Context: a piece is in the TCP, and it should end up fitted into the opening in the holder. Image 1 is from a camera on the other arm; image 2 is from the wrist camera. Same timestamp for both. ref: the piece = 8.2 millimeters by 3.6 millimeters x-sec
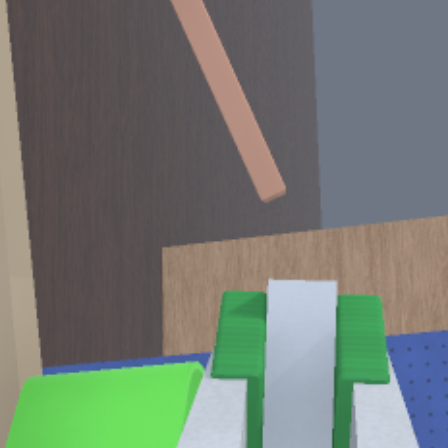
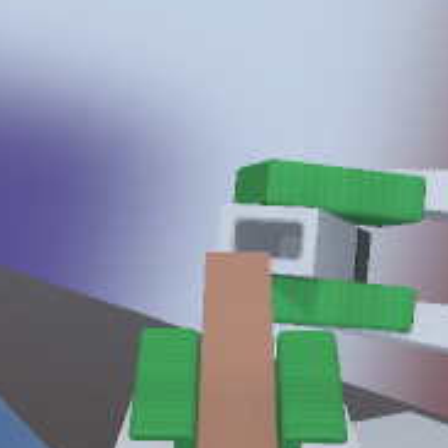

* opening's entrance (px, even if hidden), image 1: (302, 287)
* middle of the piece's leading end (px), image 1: (274, 196)
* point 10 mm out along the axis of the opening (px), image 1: (304, 213)
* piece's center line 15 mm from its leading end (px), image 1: (227, 92)
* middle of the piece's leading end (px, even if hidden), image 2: (237, 263)
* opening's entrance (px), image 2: (266, 239)
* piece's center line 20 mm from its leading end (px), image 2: (237, 332)
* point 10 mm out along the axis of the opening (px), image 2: (247, 232)
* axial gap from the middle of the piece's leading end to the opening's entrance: 12.3 mm
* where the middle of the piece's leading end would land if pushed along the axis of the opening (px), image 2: (262, 270)
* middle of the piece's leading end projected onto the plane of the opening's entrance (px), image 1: (271, 286)
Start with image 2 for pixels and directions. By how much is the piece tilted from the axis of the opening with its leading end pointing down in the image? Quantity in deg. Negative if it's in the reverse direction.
-22
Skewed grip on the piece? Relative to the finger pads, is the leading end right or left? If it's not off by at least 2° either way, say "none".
none
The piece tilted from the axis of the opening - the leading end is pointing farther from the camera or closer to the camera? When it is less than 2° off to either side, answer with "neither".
farther
